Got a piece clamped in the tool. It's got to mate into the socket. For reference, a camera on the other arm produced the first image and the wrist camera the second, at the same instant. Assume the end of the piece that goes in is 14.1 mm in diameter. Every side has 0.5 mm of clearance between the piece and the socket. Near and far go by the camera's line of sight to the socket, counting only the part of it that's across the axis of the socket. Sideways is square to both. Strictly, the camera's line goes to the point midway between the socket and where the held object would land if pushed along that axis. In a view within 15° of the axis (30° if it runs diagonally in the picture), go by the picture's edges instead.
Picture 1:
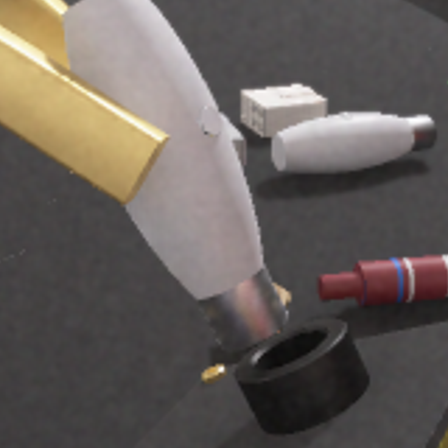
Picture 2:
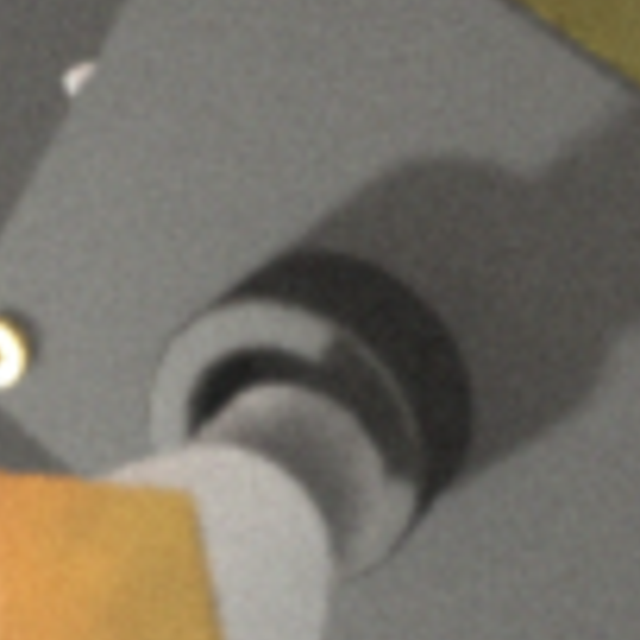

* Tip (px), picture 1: (255, 333)
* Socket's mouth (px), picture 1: (288, 347)
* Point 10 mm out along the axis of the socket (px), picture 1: (267, 301)
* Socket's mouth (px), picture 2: (278, 445)
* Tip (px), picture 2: (300, 473)
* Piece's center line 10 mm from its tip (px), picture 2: (244, 534)
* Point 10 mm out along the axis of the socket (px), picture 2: (222, 500)
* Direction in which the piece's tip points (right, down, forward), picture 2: [0.50, -0.20, 0.84]
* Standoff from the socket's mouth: 5.6 mm
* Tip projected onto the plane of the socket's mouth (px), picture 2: (329, 443)
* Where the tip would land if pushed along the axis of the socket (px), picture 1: (268, 358)
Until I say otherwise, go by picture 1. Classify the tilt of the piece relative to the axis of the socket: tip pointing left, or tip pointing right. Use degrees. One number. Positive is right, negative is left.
+1
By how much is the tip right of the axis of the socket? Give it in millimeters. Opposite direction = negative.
-4.5
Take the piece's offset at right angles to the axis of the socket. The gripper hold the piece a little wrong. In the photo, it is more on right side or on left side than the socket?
Left side
